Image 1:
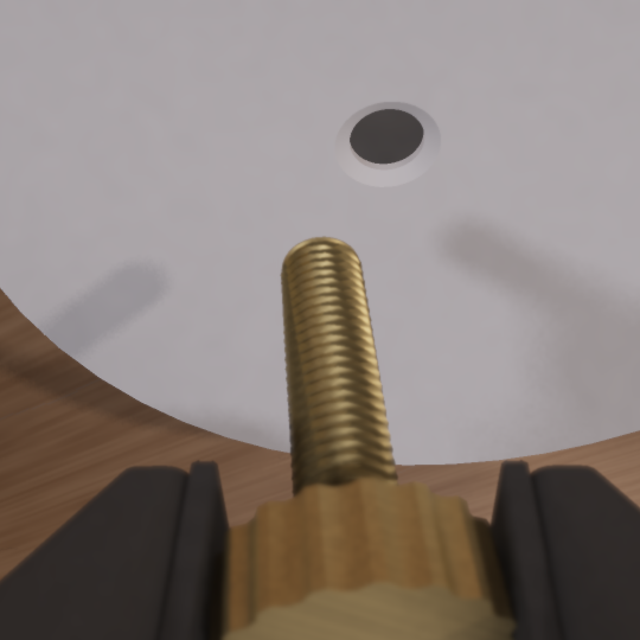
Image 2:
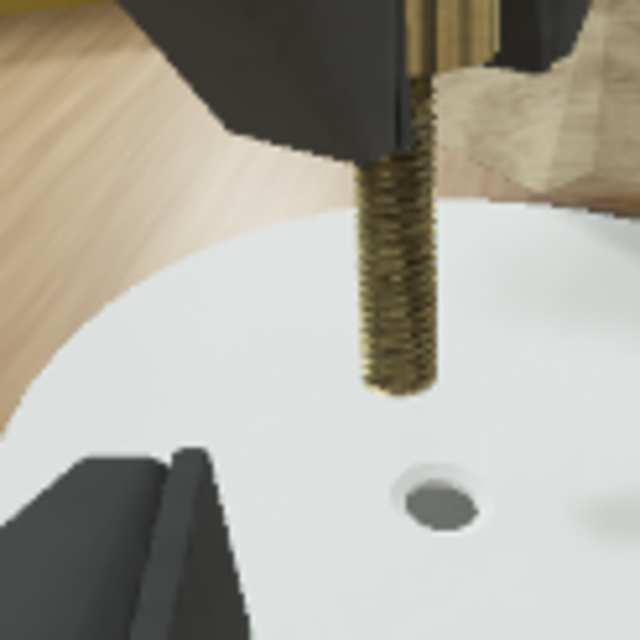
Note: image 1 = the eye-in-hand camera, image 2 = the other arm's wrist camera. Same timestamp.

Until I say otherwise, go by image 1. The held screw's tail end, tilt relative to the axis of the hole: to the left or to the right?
right

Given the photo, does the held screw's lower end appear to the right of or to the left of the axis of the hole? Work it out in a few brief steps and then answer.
Tip at [321, 268], hole at [387, 146]
Gap along the axis ≈ 20.4 mm
Pushed straight in, it lands at [314, 133]
Its miss has a component of 71.7 px to the left
Scale that way ≈ 8.85 px/mm
Offset = 71.7 / 8.85 = 8.1 mm
So: left

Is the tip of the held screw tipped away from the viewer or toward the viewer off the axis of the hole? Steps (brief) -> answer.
If it were straight, the held screw would be seen about 47° from end-on
It's seen about 37° from end-on
Its tail end leans 47 - 37 = 10° toward the viewer, so its tip points away from the viewer
So: away

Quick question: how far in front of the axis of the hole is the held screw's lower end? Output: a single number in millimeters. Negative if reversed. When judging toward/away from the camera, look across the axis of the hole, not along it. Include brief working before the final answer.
Image 1: tip at [321, 268], hole at [387, 146]
Image 2: tip at [399, 379], hole at [443, 497]
Let g be the gap along the axis, d the offset away from image 1's camera, and s the offset to the right in image 1
s ≈ -8.1 mm
In image 1 it looks 10.4 mm out along the axis: 0.64 g + 0.77 d + 0.05 s = 10.4
In image 2 it looks 11.0 mm out along the axis: 0.73 g - 0.31 d + 0.6 s = 11.0
Solving: g = 20.5 mm, d = -3.0 mm
So: 3.0
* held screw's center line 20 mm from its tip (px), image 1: [338, 419]
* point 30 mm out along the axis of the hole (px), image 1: [414, 357]
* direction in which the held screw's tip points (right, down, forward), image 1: [-0.09, -0.68, 0.73]
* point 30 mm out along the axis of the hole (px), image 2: [477, 279]
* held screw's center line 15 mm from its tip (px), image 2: [396, 242]
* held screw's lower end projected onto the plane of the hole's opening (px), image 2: [381, 525]

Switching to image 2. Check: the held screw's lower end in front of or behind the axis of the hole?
in front
